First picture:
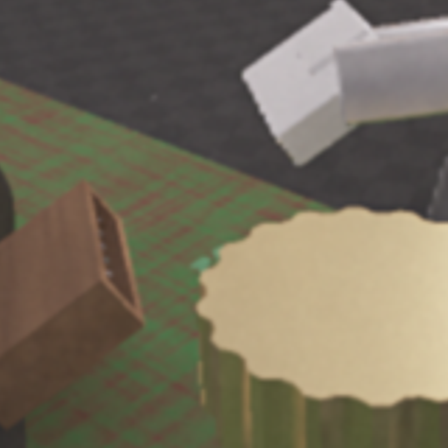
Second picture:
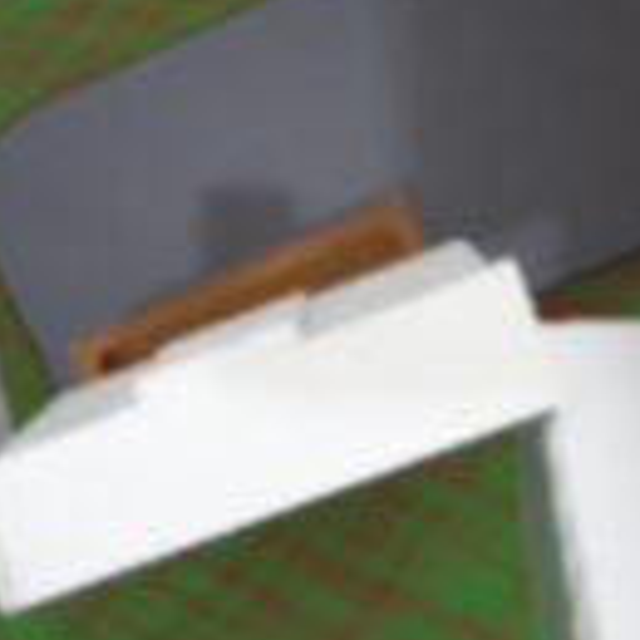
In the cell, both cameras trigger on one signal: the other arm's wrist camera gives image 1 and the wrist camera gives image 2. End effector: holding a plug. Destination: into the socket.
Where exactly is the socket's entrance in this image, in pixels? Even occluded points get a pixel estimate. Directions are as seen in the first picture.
(112, 247)

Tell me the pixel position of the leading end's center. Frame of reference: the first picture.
(268, 117)

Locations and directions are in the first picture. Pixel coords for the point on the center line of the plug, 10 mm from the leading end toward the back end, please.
(317, 82)

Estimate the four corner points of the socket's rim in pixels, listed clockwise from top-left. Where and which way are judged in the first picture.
(90, 190), (116, 218), (136, 312), (107, 280)

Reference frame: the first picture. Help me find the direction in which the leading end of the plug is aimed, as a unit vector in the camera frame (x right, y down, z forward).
[-0.81, 0.59, 0.05]

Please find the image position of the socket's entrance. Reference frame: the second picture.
(258, 329)

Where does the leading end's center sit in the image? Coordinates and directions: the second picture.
(276, 367)

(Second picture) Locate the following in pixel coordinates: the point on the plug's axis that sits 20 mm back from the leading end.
(252, 435)

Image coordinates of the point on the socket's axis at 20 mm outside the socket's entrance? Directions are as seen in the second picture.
(238, 359)

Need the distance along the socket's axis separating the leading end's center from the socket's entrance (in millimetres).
32.8 mm

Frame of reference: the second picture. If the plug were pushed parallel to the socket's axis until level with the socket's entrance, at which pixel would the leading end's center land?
(299, 314)

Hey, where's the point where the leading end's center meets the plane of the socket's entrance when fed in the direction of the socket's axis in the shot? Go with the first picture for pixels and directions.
(110, 236)

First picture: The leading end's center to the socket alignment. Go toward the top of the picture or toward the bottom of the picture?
Down

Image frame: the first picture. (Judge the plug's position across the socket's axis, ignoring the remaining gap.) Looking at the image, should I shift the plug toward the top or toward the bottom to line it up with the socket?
Shift it toward the bottom of the image.

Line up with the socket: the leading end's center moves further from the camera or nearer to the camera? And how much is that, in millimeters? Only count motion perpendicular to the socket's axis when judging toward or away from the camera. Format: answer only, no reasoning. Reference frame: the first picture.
Nearer, 3.5 mm

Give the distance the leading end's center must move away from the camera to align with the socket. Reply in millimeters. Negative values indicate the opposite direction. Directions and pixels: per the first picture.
-3.5

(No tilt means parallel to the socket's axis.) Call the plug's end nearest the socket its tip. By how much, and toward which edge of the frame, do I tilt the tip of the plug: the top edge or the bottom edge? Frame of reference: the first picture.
2° toward the bottom edge

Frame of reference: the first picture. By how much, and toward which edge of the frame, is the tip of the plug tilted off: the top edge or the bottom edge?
2° toward the top edge

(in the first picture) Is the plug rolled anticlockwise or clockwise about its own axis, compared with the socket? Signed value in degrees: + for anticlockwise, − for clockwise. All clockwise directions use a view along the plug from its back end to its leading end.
-2

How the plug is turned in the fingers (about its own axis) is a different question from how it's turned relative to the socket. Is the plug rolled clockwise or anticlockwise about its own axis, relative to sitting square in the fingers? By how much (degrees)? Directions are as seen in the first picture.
Anticlockwise, 20 degrees

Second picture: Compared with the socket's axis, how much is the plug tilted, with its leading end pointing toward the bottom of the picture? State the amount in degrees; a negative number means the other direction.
-2

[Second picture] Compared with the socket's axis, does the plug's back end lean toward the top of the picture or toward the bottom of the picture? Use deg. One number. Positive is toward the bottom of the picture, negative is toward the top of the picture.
2
